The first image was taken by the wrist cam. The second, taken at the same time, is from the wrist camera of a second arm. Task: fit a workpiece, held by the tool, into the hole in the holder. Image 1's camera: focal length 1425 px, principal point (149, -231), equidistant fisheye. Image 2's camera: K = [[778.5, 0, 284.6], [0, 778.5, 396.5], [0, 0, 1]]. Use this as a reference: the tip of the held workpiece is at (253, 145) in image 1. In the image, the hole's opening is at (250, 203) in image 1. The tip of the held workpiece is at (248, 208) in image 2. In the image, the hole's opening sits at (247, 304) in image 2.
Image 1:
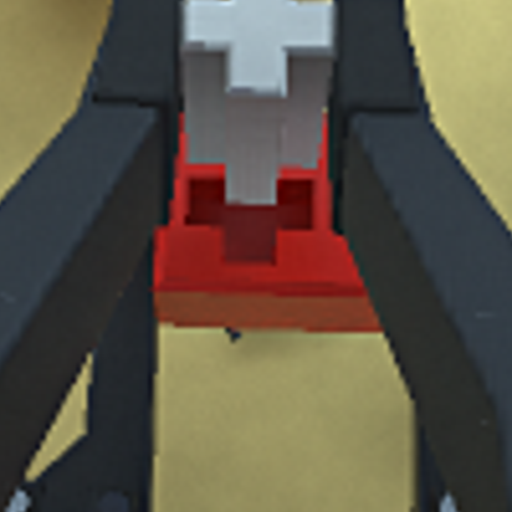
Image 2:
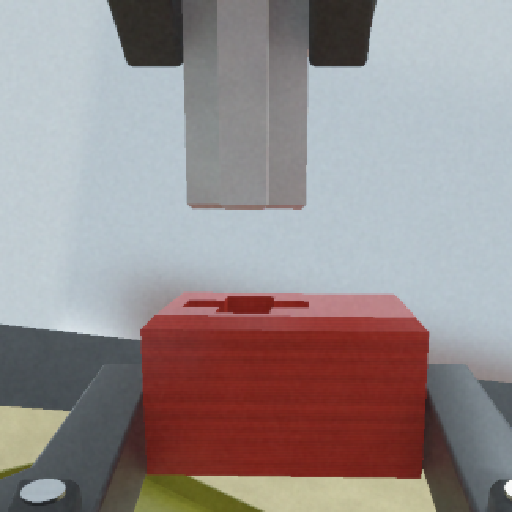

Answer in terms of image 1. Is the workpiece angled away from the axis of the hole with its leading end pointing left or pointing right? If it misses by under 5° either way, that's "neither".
neither
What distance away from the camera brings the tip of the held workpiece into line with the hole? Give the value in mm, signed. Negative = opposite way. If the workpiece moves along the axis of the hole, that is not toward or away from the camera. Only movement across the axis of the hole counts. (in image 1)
-3.7
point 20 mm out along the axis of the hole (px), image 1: (253, 155)
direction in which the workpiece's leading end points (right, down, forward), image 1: [0.05, 0.60, 0.80]
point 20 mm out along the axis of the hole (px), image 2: (246, 170)
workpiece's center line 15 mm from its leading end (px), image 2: (247, 106)
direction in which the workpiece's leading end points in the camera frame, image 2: [-0.01, 0.97, 0.25]
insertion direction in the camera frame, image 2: [-0.01, 0.97, 0.25]
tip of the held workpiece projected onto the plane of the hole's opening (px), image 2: (248, 301)
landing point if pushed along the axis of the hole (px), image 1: (251, 180)
